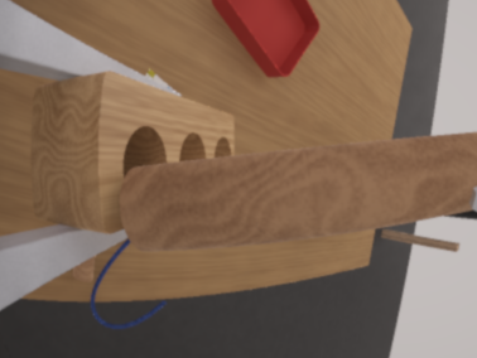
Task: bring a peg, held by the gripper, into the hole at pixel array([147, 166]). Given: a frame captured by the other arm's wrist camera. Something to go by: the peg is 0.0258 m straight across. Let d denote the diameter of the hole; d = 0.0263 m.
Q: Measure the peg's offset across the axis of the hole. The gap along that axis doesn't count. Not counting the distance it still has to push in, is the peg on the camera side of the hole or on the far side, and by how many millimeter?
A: On the camera side, 5 mm.

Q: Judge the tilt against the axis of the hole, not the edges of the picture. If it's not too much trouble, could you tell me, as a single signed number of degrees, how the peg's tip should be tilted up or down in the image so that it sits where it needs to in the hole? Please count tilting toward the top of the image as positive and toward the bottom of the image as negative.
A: +7°

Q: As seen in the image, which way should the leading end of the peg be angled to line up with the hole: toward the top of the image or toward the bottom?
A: top

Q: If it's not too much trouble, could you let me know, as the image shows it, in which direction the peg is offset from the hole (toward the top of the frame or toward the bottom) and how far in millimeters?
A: Toward the bottom of the frame, 13 mm

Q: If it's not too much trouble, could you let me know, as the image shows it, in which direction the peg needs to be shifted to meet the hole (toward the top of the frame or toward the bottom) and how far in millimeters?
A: Toward the top of the frame, 13 mm

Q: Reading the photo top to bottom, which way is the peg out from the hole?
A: Toward the bottom

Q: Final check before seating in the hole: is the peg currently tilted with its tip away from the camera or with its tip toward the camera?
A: It is tilted with its tip 6° toward the camera.

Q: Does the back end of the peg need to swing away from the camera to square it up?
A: No

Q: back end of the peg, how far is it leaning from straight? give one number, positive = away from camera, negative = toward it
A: +6°
